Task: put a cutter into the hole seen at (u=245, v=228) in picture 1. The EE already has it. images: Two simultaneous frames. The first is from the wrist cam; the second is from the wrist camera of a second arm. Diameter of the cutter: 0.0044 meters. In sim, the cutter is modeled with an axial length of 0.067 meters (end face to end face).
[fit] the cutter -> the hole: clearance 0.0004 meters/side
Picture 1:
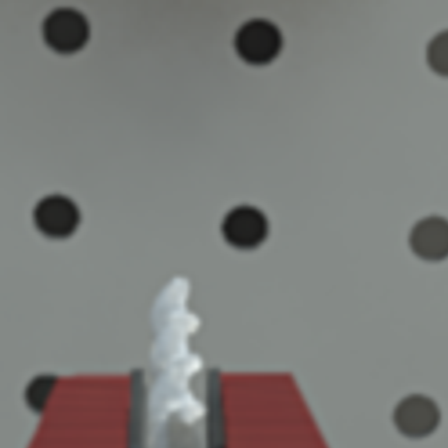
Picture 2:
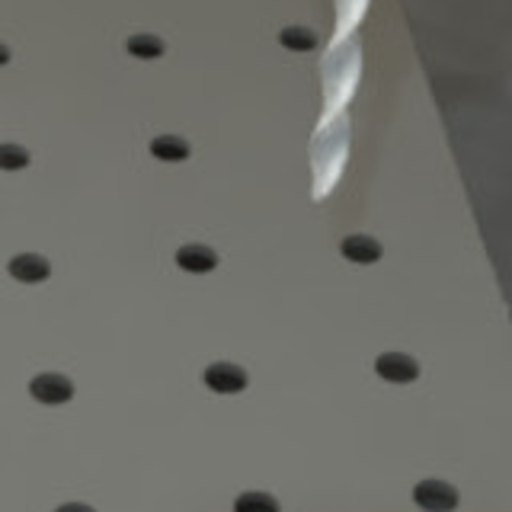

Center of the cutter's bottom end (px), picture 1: [173, 298]
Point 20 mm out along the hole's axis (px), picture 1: [253, 283]
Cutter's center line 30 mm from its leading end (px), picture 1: [176, 413]
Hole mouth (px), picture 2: [225, 378]
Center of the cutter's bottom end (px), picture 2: [322, 188]
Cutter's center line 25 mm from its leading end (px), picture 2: [349, 5]
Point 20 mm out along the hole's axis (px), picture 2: [241, 250]
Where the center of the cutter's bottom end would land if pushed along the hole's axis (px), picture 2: [294, 379]
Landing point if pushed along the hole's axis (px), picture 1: [172, 215]
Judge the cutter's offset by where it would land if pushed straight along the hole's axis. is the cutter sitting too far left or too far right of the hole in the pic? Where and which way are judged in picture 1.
too far left
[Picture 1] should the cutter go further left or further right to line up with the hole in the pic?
further right
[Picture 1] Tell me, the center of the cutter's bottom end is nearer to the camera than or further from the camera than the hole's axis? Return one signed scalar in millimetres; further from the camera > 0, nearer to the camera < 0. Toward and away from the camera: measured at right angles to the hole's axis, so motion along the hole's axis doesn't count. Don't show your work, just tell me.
-2
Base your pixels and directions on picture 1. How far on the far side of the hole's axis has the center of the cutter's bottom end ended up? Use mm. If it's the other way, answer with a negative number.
-2
